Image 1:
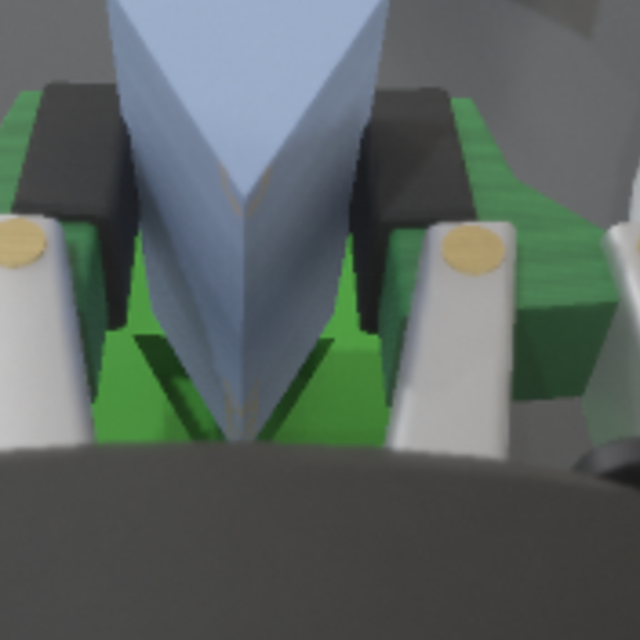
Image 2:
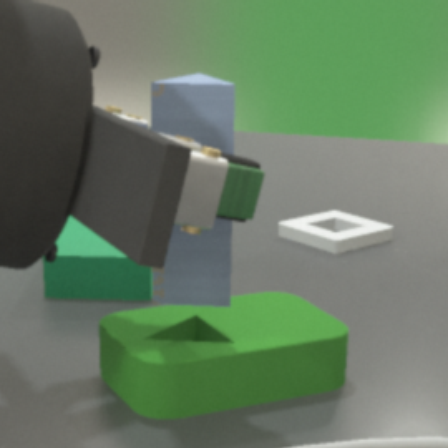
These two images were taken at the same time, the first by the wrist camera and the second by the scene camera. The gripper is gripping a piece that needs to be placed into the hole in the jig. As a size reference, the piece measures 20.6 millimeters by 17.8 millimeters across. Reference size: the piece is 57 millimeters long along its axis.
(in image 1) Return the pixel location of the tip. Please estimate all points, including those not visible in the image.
(242, 361)
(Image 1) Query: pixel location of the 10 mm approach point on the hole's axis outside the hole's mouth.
(232, 361)
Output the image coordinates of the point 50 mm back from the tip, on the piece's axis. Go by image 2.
(194, 108)
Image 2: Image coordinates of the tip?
(193, 298)
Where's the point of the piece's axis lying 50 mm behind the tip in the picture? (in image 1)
(246, 104)
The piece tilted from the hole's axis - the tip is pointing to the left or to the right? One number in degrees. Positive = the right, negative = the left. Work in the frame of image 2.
0
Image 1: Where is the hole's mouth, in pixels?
(232, 391)
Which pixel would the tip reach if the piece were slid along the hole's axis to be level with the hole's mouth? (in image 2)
(193, 333)
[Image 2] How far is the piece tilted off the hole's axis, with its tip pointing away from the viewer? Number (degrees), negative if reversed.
0
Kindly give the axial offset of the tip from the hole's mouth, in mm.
9.9 mm
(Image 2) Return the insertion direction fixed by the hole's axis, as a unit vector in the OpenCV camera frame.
[-0.01, 0.92, 0.40]
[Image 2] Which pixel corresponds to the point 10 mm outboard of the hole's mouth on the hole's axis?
(191, 296)
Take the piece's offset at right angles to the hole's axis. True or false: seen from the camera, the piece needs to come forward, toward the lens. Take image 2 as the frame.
False
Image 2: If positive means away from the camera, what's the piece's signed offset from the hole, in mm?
-0.9 mm
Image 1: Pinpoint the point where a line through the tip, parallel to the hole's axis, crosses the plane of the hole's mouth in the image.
(241, 390)
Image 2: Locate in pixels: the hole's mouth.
(191, 331)
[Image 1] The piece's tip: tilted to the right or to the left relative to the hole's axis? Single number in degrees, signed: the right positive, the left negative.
0
